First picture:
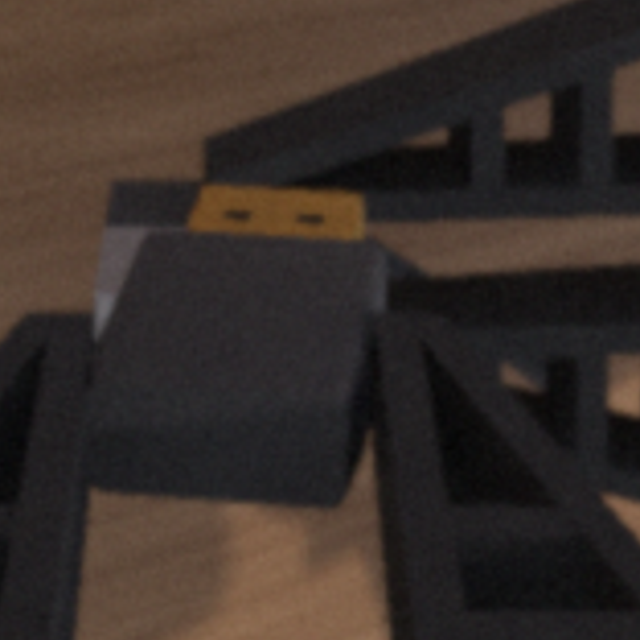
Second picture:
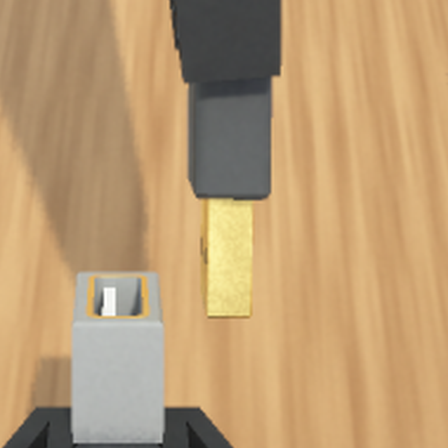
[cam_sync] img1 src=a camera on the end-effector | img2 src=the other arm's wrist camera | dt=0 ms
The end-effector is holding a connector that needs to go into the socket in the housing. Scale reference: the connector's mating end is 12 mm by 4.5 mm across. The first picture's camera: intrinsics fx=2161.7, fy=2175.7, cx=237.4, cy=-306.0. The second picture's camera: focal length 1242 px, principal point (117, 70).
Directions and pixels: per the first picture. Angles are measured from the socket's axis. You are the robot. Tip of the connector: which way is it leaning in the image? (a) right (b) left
a

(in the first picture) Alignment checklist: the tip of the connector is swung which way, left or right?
right

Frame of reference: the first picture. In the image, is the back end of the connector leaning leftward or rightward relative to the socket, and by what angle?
Leftward, 7.5°

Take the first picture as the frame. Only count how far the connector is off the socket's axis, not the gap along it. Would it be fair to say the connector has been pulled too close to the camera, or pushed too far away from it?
pulled

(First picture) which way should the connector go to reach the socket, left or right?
left

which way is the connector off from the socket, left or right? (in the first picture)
right
